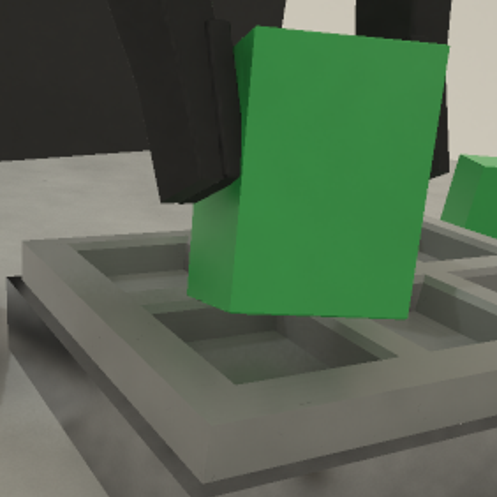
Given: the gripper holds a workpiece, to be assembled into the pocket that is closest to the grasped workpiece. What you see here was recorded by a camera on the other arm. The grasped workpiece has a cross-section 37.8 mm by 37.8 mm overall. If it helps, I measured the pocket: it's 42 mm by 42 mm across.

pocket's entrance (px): [263, 329]
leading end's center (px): [285, 306]
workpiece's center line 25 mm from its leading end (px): [298, 192]
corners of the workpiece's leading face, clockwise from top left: [186, 296], [328, 301], [407, 320], [229, 313]
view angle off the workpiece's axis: 85 deg

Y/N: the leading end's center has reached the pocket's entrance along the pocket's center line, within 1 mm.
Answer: no
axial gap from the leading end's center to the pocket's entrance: 10 mm
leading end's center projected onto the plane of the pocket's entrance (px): [277, 346]
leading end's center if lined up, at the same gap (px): [270, 291]

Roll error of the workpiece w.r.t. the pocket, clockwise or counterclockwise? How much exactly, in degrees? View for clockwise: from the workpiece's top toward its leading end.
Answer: clockwise, 18 deg

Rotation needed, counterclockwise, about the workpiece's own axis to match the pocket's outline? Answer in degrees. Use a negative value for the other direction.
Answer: 18

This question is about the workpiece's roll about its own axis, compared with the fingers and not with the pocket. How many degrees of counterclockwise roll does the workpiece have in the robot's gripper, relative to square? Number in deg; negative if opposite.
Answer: -17

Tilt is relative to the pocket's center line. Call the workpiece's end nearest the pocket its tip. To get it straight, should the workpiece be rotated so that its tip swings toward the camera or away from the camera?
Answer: Away from the camera

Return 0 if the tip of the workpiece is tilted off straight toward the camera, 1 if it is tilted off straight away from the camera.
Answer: 0

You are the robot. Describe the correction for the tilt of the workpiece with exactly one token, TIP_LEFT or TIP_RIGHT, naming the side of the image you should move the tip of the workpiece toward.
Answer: TIP_LEFT

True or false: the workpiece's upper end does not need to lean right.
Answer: false

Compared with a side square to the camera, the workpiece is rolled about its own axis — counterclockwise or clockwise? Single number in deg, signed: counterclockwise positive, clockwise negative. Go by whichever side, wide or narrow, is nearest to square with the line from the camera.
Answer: 22

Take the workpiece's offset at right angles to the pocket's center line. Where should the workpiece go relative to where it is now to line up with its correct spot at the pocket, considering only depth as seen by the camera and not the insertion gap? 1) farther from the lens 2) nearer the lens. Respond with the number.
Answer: 1

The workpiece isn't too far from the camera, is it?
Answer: No, it isn't.
